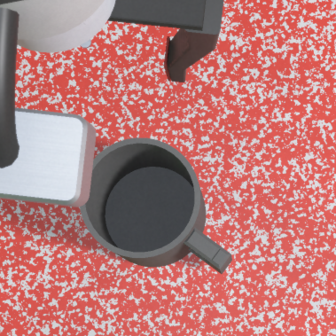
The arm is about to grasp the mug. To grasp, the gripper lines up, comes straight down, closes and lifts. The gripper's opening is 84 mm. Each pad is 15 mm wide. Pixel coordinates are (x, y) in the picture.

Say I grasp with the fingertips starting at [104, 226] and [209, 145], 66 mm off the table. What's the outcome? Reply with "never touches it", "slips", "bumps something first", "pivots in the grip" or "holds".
bumps something first
